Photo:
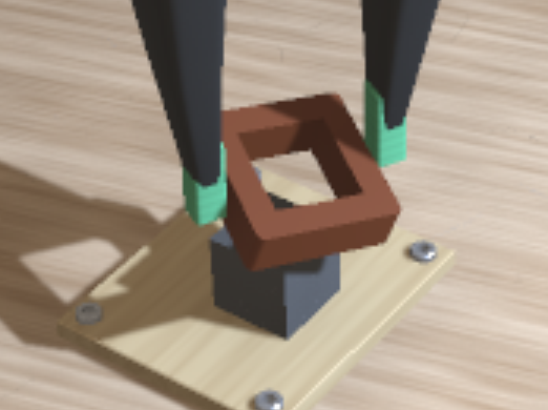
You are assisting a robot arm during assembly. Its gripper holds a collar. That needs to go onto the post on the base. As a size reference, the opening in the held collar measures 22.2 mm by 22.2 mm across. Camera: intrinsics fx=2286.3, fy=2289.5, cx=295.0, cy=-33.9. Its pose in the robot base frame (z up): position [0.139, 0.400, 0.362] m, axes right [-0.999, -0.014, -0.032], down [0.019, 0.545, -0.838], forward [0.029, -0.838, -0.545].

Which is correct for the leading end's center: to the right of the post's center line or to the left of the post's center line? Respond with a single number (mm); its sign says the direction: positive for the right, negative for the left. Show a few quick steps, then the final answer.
Leading end at (287, 195), post at (274, 230)
Gap along the axis ≈ 12.4 mm
Pushed straight on, it lands at (289, 237)
Its miss has a component of 14.3 px to the right
Scale that way ≈ 4.36 px/mm
Offset = 14.3 / 4.36 = 3.3 mm
Final answer: 3.3
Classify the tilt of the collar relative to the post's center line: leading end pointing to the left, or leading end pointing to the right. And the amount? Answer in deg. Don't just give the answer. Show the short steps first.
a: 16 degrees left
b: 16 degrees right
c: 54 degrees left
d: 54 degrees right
Leading end at (287, 195)
10 mm back along its center line: (298, 167)
If it were straight, that would be at (285, 160)
The difference has a component of 12.5 px to the right
At about 4.48 px/mm, that's 12.5 / 4.48 = 2.8 mm
Its top leans asin(2.8 / 10) = 16° that way, so its leading end points to the left
Final answer: a
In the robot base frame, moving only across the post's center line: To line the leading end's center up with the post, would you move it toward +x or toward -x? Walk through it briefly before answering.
Move to the right ≈ -3.3 mm, along [-1.00, -0.05, 0.00]
Move further from the camera ≈ 2.8 mm, along [0.05, -1.00, 0.00]
x: -3.3 × -1.0 + 2.8 × 0.05 = 3.4 mm
Final answer: +x
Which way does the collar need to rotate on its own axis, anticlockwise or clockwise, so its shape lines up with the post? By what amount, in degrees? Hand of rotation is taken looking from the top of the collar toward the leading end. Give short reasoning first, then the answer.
Across its leading end, its midline runs from (215, 209) to (356, 182)
Matched to the post, that would run from (239, 237) to (333, 155)
So it's rolled about 28° clockwise
Final answer: Anticlockwise, 28 degrees
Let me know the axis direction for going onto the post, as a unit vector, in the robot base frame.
[0.00, 0.00, -1.00]
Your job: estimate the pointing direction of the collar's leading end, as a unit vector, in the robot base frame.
[0.29, -0.19, -0.94]
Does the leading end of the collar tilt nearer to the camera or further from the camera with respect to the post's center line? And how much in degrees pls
Further, 12 degrees
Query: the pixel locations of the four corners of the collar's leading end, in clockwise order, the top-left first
(186, 147), (324, 123), (389, 243), (247, 273)
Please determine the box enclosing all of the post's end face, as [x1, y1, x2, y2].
[209, 190, 339, 273]
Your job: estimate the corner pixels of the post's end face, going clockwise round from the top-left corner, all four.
(209, 238), (265, 190), (339, 222), (284, 273)
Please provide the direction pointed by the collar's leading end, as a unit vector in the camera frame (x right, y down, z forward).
[-0.26, 0.69, 0.68]
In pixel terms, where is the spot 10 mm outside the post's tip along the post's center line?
(272, 196)
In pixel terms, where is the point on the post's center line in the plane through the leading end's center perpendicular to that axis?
(272, 188)
